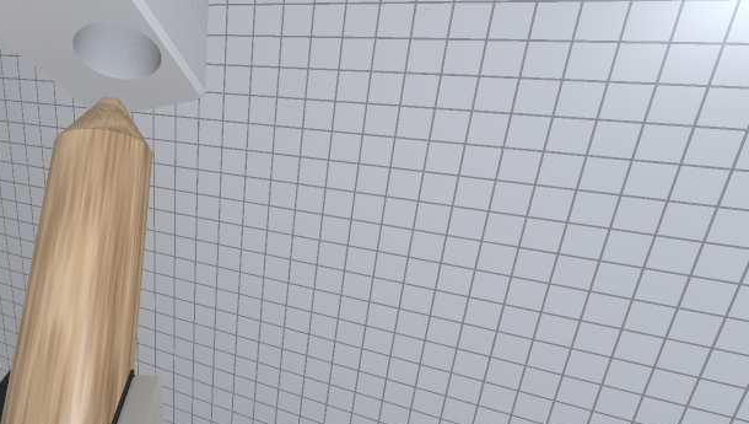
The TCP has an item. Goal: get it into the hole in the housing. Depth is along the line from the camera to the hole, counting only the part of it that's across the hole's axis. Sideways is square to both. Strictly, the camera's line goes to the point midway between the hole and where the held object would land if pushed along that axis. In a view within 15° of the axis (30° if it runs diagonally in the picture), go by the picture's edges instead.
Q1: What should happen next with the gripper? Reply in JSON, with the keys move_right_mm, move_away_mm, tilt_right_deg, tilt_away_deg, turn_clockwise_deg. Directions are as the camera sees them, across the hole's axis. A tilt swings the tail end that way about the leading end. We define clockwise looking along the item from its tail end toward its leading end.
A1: {"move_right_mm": -0.1, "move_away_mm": 0.0, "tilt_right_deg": 0, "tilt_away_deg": -1, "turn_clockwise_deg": 0}
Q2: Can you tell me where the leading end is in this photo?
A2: (111, 102)
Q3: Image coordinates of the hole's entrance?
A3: (118, 53)
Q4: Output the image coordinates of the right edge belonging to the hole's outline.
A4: (160, 63)
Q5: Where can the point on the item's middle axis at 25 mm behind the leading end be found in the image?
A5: (100, 188)
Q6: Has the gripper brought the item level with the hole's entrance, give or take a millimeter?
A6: no
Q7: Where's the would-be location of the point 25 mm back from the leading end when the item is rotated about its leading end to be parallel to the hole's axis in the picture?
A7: (99, 187)
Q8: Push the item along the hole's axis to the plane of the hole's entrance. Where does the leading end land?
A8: (118, 53)
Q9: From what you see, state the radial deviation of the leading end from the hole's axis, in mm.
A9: 0.1
